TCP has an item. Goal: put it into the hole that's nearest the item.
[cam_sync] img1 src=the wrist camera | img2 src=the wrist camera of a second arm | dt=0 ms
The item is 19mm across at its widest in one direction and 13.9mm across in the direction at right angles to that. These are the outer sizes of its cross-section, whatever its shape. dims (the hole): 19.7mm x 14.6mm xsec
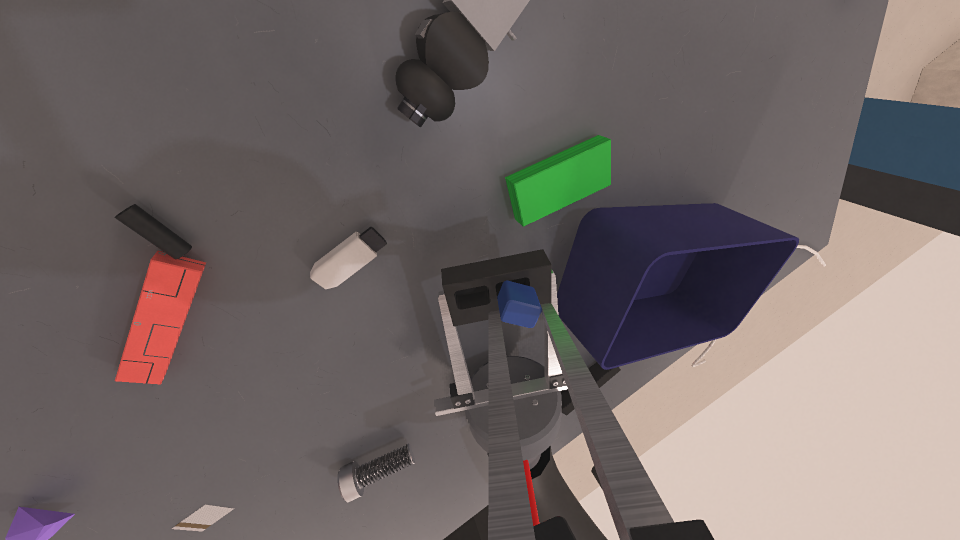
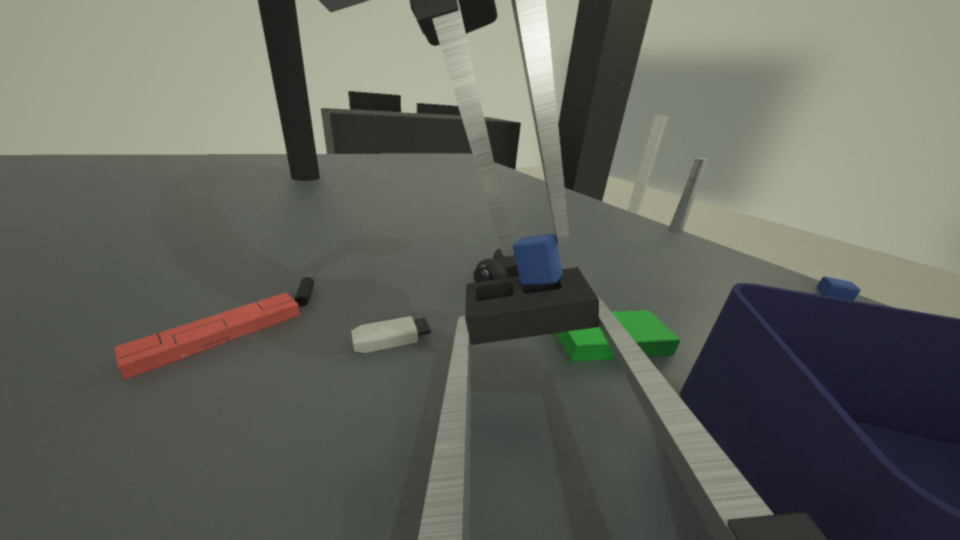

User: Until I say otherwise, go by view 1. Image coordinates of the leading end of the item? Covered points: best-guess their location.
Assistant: (515, 293)
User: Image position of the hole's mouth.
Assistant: (513, 289)
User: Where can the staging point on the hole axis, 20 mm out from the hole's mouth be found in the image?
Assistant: (521, 314)
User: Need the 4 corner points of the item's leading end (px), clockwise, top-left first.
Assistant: (505, 280), (533, 288), (525, 305), (498, 298)
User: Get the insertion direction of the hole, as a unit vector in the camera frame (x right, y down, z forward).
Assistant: [-0.14, -0.59, 0.80]
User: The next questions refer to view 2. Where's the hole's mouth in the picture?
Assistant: (540, 284)
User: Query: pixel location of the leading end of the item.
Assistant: (541, 279)
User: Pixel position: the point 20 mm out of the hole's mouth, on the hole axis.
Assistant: (537, 248)
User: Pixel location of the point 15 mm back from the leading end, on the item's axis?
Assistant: (536, 251)
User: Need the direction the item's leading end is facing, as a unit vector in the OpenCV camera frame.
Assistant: [0.24, 0.93, 0.27]
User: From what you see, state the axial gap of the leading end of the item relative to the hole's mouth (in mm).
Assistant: 2.7
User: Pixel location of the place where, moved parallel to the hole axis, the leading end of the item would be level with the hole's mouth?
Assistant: (542, 284)
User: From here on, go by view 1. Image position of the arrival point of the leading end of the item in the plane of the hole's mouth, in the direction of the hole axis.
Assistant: (514, 290)
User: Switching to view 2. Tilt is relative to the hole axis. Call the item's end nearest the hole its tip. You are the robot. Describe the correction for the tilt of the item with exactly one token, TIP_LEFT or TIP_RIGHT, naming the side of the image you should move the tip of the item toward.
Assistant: TIP_LEFT
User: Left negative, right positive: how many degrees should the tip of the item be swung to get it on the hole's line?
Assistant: -6°
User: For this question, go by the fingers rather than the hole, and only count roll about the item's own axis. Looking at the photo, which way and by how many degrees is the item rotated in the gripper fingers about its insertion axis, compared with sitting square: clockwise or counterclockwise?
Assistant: clockwise, 26°
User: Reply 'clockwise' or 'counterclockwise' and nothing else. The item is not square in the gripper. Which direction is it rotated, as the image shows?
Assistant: clockwise
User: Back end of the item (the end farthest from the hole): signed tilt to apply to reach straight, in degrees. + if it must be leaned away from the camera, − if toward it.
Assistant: -9°
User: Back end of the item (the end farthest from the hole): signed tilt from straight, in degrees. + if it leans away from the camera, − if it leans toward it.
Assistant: 9°
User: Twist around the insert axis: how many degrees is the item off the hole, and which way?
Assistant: 26°, clockwise
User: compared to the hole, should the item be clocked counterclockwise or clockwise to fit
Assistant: counterclockwise
